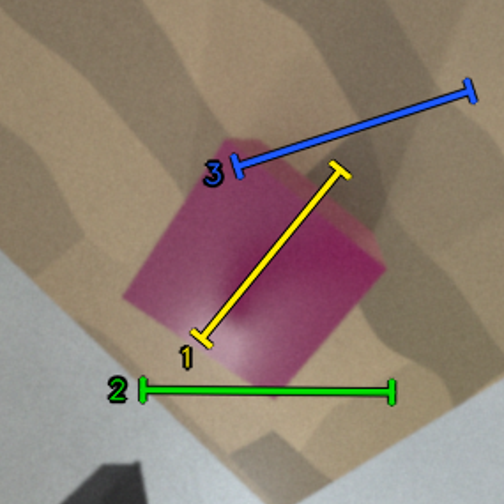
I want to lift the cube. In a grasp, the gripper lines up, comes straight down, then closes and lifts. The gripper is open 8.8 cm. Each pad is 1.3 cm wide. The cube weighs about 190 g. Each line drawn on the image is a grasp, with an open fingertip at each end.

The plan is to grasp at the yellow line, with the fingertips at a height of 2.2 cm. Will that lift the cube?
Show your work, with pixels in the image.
Open fingertips: (201, 338) and (340, 169)
Way in: clear.
The fingers overlap it by 3.8 cm from their tips.
Width at the pads: 5.9 cm
Once gripped, the pads press on it head-on.
Weight: about 190 g
Center of mass: (266, 260), 0.1 cm horizontally from the middle of where it's gripped
The pads can hold that.
Answer: Yes
